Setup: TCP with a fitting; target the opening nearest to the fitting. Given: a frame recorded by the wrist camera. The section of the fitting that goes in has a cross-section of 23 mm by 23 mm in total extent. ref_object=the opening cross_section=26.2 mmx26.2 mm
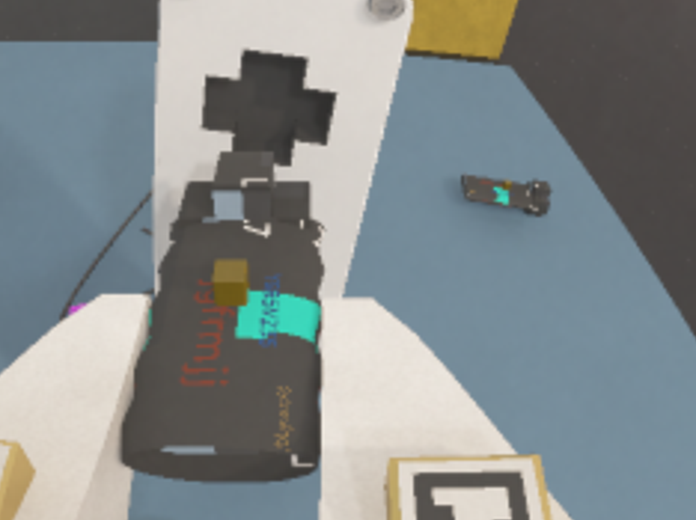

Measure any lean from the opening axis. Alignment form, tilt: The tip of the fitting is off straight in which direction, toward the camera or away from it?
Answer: The tip is off straight by 2° away from the camera.

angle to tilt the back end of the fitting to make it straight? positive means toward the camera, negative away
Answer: -2°

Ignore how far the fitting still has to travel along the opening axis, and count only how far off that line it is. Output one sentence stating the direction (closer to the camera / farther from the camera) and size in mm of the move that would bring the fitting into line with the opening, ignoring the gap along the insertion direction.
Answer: Move it 9.0 mm closer to the camera.

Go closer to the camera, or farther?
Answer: Closer.

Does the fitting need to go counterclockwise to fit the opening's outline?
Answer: No

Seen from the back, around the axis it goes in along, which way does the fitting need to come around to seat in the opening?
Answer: Clockwise

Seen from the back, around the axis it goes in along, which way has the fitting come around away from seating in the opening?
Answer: Counterclockwise
